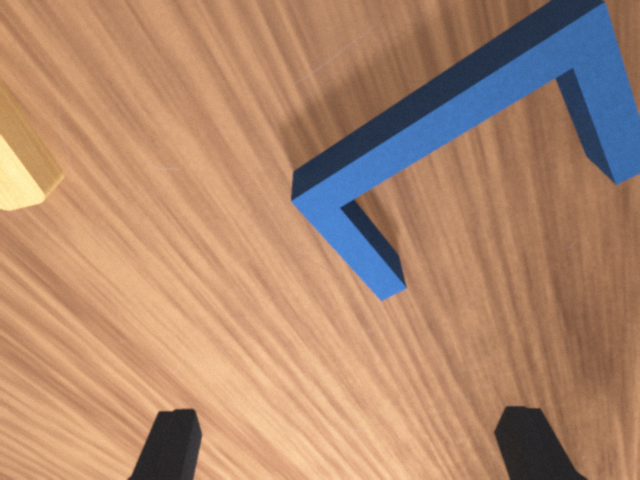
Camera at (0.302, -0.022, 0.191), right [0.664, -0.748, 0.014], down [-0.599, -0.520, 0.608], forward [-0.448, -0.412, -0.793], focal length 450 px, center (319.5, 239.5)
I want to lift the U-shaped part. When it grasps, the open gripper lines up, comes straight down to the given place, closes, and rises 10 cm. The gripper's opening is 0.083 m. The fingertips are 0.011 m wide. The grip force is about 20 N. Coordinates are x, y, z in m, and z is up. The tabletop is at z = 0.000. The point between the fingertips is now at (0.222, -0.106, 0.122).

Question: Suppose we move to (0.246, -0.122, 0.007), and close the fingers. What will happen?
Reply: A finger hits the U-shaped part on the way in.

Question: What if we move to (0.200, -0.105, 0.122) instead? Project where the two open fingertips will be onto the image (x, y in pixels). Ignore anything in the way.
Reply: (155, 451) and (434, 448)

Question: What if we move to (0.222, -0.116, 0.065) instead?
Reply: (252, 292) and (465, 291)

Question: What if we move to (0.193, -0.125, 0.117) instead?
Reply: (206, 462) and (455, 459)

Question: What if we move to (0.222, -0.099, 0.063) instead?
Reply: (215, 267) and (436, 266)

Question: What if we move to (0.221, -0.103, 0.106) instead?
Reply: (199, 369) and (472, 367)

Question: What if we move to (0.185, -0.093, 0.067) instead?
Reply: (151, 319) and (358, 318)
